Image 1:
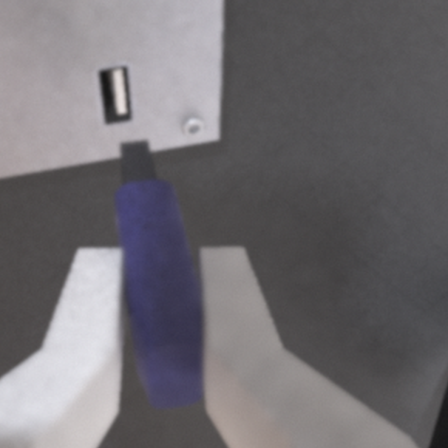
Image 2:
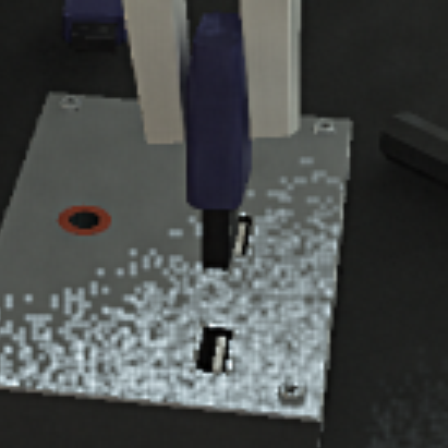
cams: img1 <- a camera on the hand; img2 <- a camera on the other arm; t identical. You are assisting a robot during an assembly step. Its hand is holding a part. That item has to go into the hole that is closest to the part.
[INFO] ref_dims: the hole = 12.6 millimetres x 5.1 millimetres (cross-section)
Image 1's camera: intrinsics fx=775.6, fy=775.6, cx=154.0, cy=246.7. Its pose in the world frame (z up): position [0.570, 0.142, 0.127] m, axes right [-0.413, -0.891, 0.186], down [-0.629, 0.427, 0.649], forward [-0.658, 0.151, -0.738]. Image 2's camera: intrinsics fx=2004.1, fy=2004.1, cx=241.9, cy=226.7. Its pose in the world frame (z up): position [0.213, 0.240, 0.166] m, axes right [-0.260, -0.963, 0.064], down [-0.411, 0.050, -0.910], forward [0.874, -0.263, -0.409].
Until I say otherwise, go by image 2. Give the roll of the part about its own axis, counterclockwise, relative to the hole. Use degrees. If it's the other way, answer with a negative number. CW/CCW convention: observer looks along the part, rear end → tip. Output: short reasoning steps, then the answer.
Across its tip, its midline runs from [206, 251] to [233, 253]
Matched to the hole, that would run from [205, 251] to [233, 253]
So it's rolled about 2° clockwise
=> -2
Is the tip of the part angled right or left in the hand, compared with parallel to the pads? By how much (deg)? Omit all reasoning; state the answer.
8° left
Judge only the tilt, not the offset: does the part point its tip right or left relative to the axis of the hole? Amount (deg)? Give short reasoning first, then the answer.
Tip at [219, 252]
30 mm back along its center line: [220, 85]
If it were straight, that would be at [227, 94]
The difference has a component of 8.1 px left
At about 6.43 px/mm, that's 8.1 / 6.43 = 1.3 mm
Its rear end leans asin(1.3 / 30) = 2° that way, so its tip points right
=> 2° right
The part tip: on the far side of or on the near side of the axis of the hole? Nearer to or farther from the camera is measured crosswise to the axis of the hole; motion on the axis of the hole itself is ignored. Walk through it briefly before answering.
Image 2: tip at [219, 252], hole at [214, 349]
Image 1: tip at [135, 170], hole at [115, 96]
Let g be the gap along the axis, d the offset away from image 2's camera, and s the offset to the right in image 2
s ≈ 0.1 mm
In image 2 it looks 15.9 mm out along the axis: 0.79 g + 0.61 d = 15.9
In image 1 it looks 11.8 mm out along the axis: 0.66 g - 0.75 d + 0.02 s = 11.8
Solving: g = 19.2 mm, d = 1.2 mm
=> Far side
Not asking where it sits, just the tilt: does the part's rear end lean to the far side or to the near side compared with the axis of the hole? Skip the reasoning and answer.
Far side
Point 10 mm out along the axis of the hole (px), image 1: [125, 135]
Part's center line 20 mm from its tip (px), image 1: [153, 262]
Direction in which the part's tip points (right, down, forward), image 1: [-0.14, -0.72, 0.68]
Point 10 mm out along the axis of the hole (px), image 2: [216, 301]
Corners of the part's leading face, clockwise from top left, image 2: [211, 234], [238, 236], [228, 271], [200, 269]
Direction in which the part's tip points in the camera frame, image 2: [-0.01, 0.88, 0.48]
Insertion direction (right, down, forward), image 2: [-0.05, 0.83, 0.56]
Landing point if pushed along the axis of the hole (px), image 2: [214, 345]
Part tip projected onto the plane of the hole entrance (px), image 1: [115, 91]
